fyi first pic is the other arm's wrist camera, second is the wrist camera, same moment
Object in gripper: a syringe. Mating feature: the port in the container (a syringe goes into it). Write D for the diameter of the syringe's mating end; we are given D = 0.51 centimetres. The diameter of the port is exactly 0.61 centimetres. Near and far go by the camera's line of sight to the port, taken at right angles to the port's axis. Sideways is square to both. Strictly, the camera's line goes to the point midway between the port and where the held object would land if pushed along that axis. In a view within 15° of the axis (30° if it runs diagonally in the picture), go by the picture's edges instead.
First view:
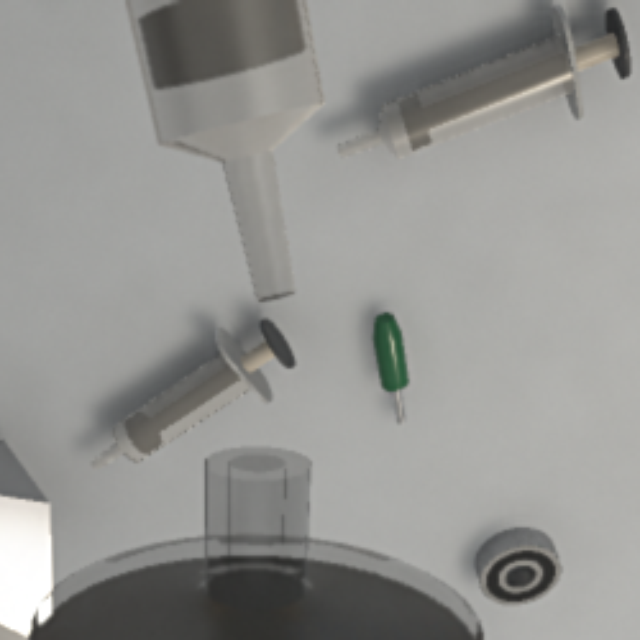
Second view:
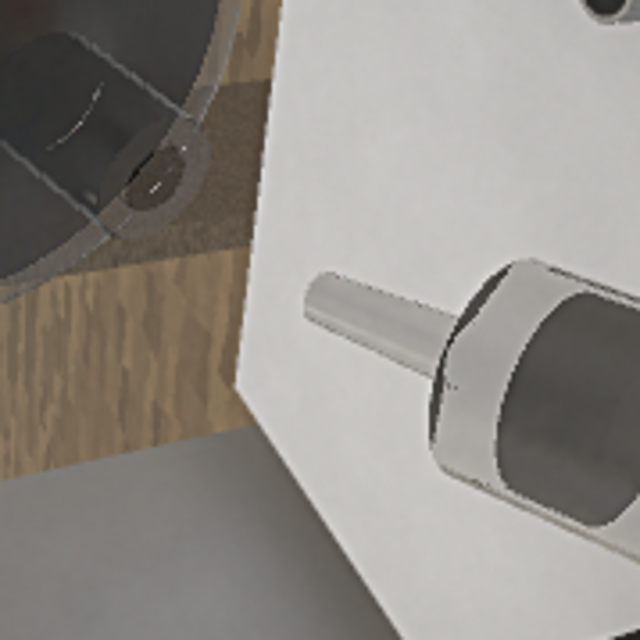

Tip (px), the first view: (276, 296)
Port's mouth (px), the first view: (257, 462)
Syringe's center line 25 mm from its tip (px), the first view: (222, 34)
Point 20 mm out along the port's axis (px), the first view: (261, 271)
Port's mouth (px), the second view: (156, 179)
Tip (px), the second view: (320, 296)
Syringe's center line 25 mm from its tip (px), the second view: (594, 409)
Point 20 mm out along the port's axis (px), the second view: (326, 311)
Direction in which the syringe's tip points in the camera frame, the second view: [-0.80, -0.29, 0.53]
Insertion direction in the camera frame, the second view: [-0.72, -0.51, 0.47]
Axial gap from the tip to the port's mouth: 17.1 mm
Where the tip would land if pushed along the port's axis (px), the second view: (178, 187)
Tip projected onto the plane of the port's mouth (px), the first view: (272, 455)
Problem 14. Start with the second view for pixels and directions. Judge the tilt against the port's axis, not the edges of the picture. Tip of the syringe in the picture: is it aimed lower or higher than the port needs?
lower
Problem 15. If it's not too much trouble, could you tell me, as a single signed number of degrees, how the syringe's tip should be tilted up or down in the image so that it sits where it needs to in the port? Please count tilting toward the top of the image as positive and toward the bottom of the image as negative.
+13°
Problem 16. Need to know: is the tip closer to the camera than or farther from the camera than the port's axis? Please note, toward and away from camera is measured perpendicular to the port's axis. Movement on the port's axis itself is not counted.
Farther
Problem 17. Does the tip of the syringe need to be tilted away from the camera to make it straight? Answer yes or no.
no
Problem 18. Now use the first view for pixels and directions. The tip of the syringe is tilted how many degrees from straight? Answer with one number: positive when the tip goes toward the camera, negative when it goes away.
+4°
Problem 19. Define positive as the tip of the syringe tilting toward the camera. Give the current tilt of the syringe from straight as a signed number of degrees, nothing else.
4
